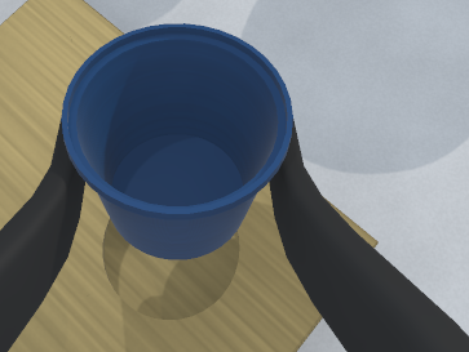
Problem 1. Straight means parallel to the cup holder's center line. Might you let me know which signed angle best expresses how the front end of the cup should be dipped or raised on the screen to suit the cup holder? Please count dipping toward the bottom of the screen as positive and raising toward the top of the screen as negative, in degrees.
-14°
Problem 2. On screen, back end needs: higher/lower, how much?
Lower, 14°
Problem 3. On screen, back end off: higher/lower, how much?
Higher, 14°
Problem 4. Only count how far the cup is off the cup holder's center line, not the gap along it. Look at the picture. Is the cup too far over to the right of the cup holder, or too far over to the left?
right
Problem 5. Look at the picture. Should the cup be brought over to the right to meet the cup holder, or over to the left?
left
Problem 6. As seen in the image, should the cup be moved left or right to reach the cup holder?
Left
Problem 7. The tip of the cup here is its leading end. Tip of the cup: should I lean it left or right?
Right.
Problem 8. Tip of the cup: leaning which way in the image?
Left
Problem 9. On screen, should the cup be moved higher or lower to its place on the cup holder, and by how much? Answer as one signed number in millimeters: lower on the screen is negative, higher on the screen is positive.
-5.1 mm
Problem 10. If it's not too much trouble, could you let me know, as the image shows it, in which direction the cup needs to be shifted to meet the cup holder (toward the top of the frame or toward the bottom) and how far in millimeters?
Toward the bottom of the frame, 5.1 mm
